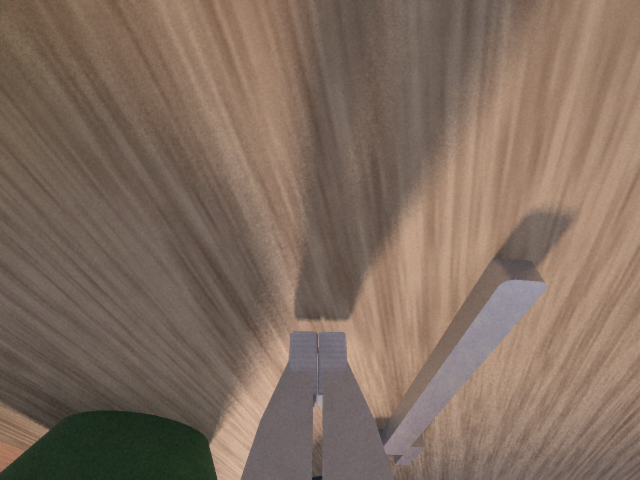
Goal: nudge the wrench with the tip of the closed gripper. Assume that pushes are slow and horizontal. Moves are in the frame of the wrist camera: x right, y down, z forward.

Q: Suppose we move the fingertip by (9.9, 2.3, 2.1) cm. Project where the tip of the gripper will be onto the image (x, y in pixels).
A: (545, 377)

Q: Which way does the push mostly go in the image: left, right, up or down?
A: right

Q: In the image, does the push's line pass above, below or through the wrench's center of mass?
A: Above it

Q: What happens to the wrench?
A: It slides, and turns clockwise by about 35° (seen from above).

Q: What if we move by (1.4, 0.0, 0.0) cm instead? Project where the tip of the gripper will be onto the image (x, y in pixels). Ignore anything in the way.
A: (354, 338)
